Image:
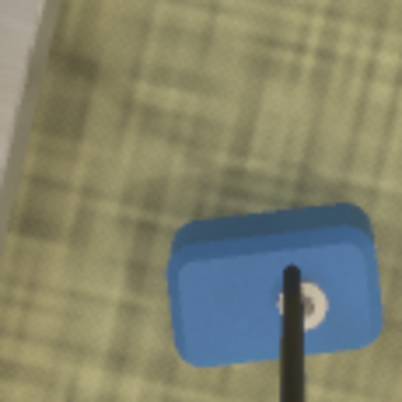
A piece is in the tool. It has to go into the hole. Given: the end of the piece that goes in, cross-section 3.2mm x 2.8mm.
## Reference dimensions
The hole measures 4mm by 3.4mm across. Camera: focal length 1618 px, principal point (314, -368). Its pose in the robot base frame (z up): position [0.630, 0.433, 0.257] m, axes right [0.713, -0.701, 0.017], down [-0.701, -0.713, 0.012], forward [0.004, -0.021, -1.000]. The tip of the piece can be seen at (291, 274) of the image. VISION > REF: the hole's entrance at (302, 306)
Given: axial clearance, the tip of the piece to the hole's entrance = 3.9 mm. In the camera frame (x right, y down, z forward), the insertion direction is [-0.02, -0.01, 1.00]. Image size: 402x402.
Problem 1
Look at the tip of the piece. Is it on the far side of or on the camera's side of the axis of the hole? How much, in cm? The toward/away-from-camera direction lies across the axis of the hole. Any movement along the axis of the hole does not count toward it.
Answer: Camera's side, 0.65 cm

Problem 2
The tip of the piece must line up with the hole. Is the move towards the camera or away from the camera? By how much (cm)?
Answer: Away, 0.65 cm

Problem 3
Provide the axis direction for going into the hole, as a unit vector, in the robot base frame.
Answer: [0.00, 0.00, -1.00]

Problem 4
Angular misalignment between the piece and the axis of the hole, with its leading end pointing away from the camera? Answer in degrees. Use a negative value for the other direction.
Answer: 0

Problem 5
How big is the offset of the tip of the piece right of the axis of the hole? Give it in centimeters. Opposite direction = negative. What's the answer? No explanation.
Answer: -0.15

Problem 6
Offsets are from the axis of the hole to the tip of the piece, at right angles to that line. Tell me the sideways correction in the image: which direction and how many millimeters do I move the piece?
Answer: Right, 1.5 mm

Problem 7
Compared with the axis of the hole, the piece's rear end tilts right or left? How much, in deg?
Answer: 0 degrees

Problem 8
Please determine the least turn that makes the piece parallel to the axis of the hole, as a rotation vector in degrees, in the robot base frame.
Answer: [0, 0, 0]

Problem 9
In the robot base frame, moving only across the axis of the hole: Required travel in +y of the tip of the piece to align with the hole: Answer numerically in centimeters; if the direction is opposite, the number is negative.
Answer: -0.58

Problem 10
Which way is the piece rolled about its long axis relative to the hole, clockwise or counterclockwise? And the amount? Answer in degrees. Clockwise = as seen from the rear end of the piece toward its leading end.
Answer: Hard to tell from this view: somewhere between 12 degrees clockwise and 27 degrees counterclockwise. I'd look again from closer, or from another side.

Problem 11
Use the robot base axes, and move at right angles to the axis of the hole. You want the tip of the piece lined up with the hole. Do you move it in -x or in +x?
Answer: -x

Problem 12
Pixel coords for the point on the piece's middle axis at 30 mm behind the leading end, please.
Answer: (292, 367)

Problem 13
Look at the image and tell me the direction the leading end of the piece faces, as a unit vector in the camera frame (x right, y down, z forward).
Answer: [-0.02, -0.01, 1.00]

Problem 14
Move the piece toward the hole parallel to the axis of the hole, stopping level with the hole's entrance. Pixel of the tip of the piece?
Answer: (291, 263)

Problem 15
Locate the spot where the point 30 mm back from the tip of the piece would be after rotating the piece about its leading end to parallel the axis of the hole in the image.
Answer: (292, 367)
